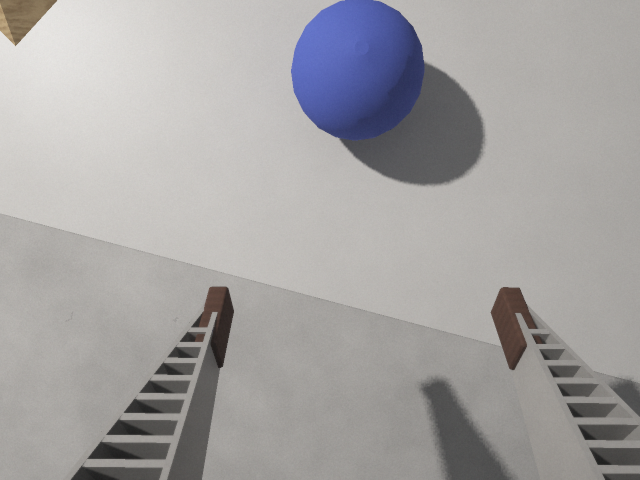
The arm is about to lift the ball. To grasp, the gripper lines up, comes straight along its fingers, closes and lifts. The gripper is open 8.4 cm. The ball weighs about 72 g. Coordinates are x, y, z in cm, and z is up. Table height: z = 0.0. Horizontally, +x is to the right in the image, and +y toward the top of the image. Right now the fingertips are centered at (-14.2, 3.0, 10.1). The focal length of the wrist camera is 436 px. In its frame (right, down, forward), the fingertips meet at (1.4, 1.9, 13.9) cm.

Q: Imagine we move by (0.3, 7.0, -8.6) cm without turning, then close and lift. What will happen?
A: It slips out as the fingers close.

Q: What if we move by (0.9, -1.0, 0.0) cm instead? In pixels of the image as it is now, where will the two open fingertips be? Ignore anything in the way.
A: (260, 330) and (523, 332)

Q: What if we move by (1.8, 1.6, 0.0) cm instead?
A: (287, 249) and (554, 248)

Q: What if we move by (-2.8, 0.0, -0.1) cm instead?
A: (146, 299) and (405, 300)

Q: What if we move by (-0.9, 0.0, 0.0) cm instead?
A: (204, 299) and (466, 299)

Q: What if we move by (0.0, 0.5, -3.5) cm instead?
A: (251, 271) and (462, 271)

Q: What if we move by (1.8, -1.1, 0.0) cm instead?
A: (287, 332) and (551, 333)

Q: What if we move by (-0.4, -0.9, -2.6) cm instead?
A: (236, 309) and (457, 310)

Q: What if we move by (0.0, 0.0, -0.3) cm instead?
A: (234, 297) and (490, 297)
